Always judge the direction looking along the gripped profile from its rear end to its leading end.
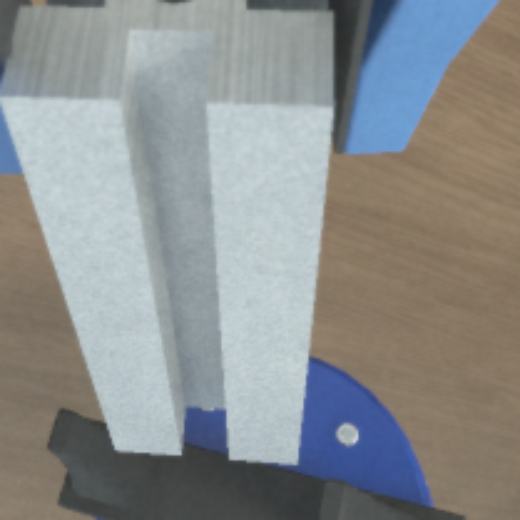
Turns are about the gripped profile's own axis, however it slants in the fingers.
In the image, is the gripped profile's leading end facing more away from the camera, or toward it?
Away
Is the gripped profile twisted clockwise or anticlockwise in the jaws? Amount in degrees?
7° clockwise
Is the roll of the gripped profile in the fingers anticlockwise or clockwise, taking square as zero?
Clockwise
